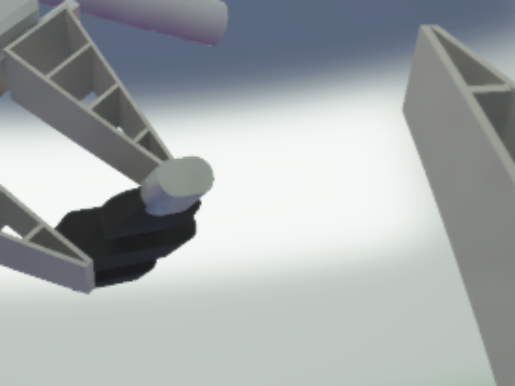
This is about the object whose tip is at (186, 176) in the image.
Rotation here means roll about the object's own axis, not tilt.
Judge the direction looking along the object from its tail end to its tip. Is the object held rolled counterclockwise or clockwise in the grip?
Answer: counterclockwise
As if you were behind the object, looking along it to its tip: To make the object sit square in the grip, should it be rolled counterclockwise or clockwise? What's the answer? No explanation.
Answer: clockwise
